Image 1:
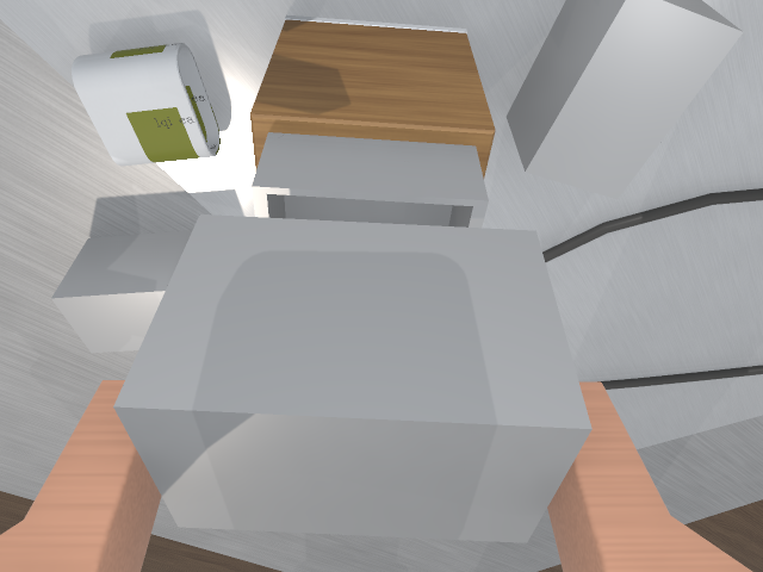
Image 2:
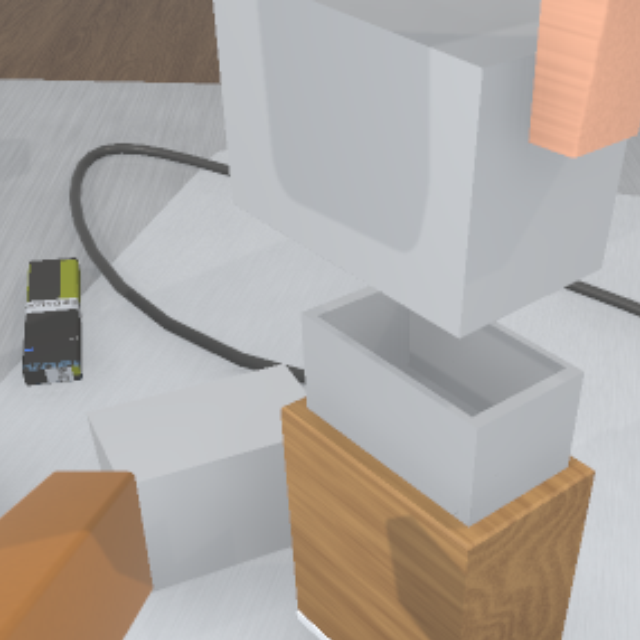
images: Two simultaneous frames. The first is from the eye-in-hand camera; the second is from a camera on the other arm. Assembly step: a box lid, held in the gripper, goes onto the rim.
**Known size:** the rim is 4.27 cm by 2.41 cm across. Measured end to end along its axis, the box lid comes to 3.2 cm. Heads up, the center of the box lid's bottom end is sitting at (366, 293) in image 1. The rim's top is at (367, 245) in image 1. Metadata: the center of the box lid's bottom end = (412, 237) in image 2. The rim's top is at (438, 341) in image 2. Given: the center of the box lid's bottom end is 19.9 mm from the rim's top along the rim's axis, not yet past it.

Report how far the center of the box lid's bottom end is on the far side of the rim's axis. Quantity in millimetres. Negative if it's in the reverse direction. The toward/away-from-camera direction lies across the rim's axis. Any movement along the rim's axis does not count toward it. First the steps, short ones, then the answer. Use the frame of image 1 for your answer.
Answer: Image 1: leading end at (366, 293), rim at (367, 245)
Image 2: leading end at (412, 237), rim at (438, 341)
Let g be the gap along the axis, d the offset away from image 1's camera, and s the offset to the right in image 1
s ≈ 0.1 mm
In image 1 it looks 7.8 mm out along the axis: 0.64 g + 0.77 d = 7.8
In image 2 it looks -4.5 mm across the axis (right is positive): 0.7 d - 0.72 s = -4.5
Solving: g = 19.8 mm, d = -6.3 mm
Final answer: -6.3
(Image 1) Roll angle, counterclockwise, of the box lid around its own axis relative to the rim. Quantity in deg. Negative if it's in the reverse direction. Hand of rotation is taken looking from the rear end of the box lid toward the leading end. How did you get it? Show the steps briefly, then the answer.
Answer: Across its leading end, its midline runs from (217, 286) to (514, 300)
Matched to the rim, that would run from (217, 283) to (513, 304)
So it's rolled about 2° counterclockwise
Final answer: 2
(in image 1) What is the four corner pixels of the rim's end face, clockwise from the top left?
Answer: (251, 186), (488, 200), (465, 294), (262, 283)
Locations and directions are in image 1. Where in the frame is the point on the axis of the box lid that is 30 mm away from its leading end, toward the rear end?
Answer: (354, 468)
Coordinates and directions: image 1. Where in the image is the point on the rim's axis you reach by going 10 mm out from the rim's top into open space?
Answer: (366, 280)
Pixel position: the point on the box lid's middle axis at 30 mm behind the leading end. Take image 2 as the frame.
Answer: (422, 10)
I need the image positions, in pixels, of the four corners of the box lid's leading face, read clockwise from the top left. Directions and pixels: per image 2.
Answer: (232, 205), (377, 159), (601, 270), (459, 340)
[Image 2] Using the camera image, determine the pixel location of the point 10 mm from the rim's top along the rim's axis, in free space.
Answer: (441, 285)
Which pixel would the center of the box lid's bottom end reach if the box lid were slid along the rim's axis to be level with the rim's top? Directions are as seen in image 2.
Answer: (409, 354)
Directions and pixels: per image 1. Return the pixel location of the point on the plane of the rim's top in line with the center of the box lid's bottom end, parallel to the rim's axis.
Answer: (369, 218)
